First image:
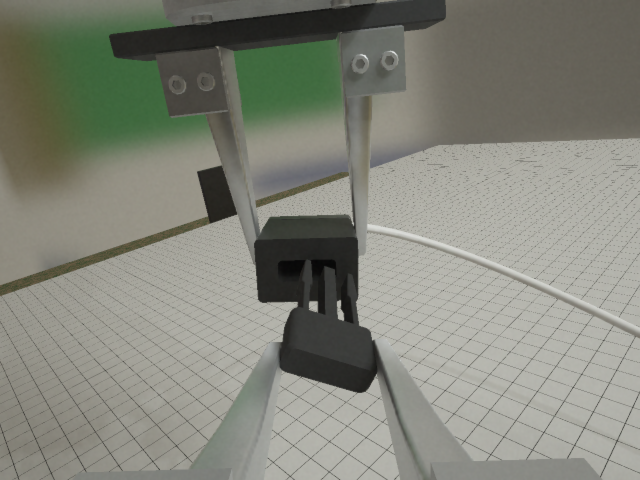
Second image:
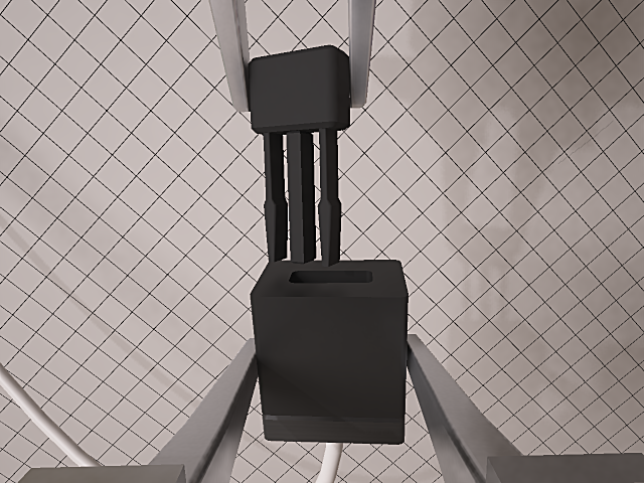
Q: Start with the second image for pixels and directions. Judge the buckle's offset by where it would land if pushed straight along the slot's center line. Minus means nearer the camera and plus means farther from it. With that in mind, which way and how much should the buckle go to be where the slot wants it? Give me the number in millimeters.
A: -1.0 mm

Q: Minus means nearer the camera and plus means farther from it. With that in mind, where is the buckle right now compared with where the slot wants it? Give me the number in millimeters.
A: +1.0 mm

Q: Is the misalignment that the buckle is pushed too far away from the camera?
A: Yes

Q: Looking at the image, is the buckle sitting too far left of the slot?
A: Yes

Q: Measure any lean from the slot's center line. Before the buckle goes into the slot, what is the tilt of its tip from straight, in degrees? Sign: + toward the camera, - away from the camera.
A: +10°

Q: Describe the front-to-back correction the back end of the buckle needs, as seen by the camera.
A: Leaning toward the camera

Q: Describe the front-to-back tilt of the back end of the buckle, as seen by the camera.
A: Leaning away from the camera
